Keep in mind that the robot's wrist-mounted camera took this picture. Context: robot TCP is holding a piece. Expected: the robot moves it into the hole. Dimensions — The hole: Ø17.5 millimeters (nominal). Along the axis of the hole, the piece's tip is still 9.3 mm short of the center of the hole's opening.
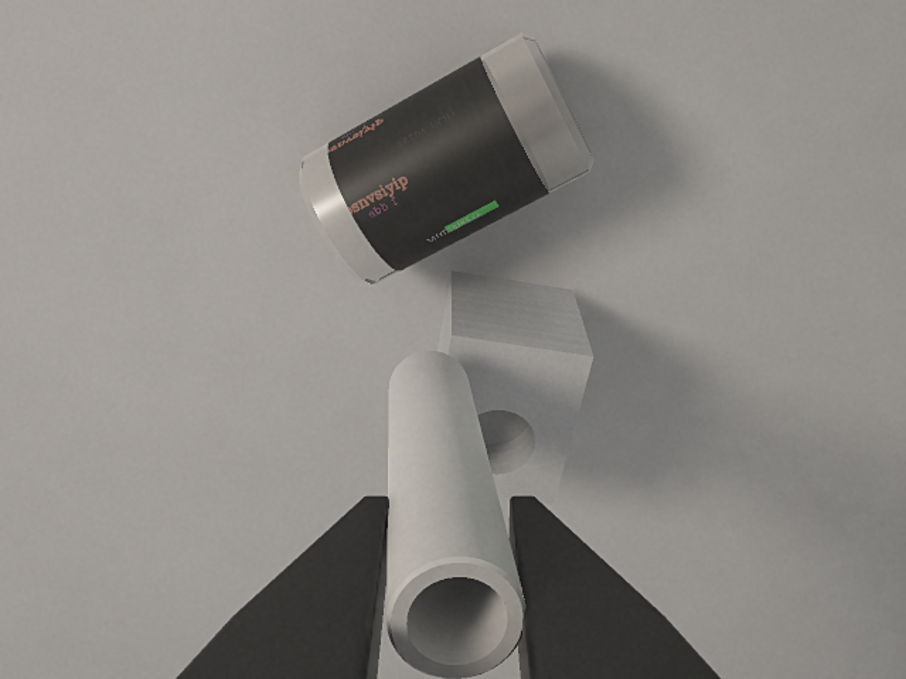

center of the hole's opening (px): x=497, y=442
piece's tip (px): x=429, y=389
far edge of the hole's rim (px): x=497, y=474
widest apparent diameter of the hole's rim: 76 px
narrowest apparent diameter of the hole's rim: 64 px
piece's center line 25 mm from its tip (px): x=434, y=434
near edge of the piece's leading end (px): x=427, y=350
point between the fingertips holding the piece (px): x=449, y=517
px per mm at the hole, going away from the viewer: 3.7
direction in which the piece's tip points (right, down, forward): [-0.07, -0.28, 0.96]
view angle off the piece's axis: 19.6°
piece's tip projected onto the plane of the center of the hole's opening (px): x=430, y=368
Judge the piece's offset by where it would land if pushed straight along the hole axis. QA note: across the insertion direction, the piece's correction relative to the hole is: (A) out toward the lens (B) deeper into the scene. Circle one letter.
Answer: B
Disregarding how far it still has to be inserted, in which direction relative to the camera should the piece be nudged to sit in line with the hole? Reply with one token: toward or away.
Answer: away
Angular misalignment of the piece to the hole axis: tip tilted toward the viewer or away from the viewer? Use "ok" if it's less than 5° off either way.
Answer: away
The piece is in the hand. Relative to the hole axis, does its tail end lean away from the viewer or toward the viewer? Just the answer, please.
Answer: toward
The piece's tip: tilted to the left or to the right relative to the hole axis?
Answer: left
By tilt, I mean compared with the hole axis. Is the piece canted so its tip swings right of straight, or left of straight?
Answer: Left
